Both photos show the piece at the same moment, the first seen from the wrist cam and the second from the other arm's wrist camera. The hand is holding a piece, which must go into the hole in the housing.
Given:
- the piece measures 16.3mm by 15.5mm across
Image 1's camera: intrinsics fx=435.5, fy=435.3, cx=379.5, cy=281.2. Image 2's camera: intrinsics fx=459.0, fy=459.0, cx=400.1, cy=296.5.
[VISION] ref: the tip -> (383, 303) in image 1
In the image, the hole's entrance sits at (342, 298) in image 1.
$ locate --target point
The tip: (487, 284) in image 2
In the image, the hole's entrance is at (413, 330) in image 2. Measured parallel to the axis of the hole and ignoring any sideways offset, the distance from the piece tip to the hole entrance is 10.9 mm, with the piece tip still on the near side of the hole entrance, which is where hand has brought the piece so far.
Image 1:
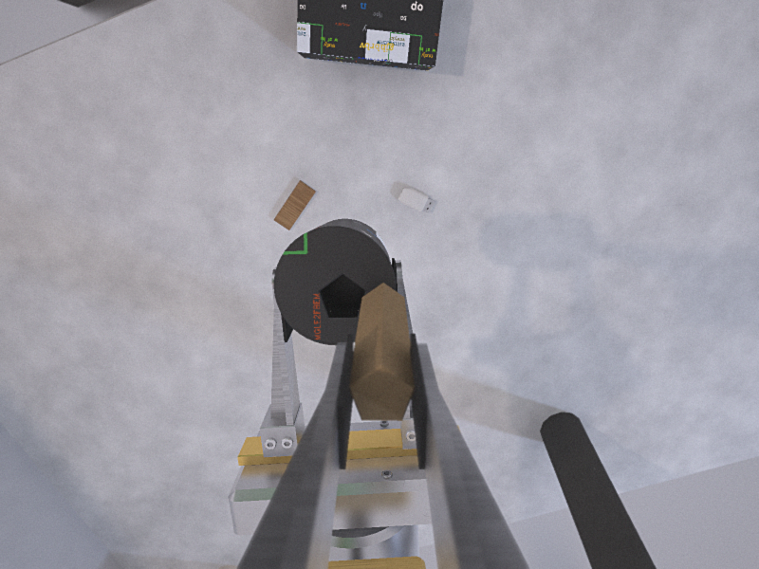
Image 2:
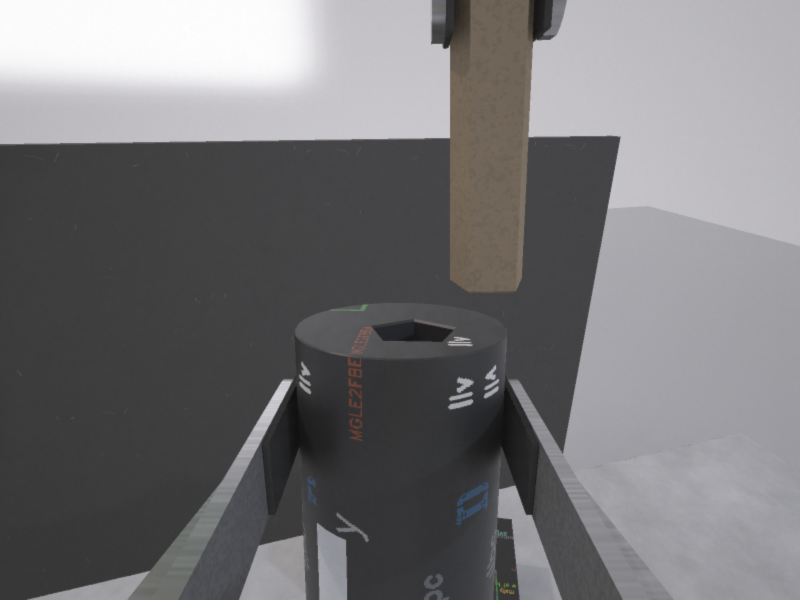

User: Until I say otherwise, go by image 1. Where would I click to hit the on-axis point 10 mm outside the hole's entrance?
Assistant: (341, 304)
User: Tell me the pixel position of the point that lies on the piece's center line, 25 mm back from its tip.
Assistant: (382, 328)
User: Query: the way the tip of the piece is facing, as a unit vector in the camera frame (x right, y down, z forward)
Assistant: [0.01, -0.29, 0.96]
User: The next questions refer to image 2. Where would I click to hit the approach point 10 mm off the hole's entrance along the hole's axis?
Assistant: (413, 287)
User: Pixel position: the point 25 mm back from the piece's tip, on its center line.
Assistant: (490, 168)
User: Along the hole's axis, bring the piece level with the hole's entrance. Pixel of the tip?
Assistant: (485, 330)
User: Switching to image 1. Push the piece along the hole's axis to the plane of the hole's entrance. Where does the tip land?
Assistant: (382, 297)
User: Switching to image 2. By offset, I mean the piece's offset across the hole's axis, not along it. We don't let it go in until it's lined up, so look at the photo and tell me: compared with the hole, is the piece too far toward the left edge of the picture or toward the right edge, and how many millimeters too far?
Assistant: Toward the right edge, 16.4 mm
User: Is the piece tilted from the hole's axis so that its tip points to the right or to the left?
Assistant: Right
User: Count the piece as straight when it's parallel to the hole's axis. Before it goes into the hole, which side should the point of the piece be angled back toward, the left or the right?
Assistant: It should be angled back toward the left.
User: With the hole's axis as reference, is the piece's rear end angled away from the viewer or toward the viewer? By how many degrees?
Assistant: Toward, 7 degrees
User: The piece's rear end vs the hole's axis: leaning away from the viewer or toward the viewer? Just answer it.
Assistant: Toward
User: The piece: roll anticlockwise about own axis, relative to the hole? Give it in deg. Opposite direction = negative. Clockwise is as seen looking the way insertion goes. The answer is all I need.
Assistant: 0
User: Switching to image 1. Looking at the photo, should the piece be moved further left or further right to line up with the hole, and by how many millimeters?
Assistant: Further left, 16.5 mm
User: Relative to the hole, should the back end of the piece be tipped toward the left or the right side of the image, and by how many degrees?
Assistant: Toward the right side, 2 degrees
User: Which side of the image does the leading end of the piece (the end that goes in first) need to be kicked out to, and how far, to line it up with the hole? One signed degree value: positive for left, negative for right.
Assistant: 2°
